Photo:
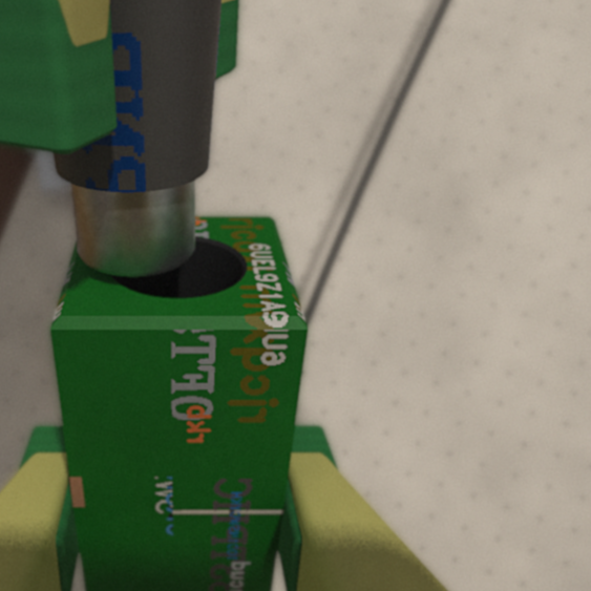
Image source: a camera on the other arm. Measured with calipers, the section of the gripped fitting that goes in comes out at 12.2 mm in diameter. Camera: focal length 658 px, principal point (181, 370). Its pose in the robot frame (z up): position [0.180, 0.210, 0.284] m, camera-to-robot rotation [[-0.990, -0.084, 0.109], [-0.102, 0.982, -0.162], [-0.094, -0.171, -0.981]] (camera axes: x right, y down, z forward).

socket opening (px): (177, 264)
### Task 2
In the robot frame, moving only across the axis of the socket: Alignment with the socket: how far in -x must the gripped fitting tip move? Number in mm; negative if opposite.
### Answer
4
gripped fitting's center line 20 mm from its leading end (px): (126, 37)
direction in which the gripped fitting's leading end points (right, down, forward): [0.00, 0.81, 0.58]
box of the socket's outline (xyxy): [111, 236, 243, 296]
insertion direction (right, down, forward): [0.00, 0.81, 0.59]
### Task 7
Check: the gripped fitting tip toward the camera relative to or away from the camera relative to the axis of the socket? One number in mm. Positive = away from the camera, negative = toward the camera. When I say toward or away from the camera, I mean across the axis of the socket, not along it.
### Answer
0
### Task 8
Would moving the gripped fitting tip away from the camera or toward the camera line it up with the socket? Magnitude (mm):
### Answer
0 mm
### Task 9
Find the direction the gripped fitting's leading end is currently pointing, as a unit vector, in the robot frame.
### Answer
[-0.01, 0.70, -0.71]
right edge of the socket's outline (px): (243, 263)
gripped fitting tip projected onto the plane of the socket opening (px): (137, 263)
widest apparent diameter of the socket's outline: 132 px
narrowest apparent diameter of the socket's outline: 60 px
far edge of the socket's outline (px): (175, 236)
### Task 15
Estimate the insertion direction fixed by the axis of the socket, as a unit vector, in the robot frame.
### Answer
[0.00, 0.70, -0.71]
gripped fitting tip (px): (136, 250)
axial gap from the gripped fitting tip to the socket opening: 2 mm
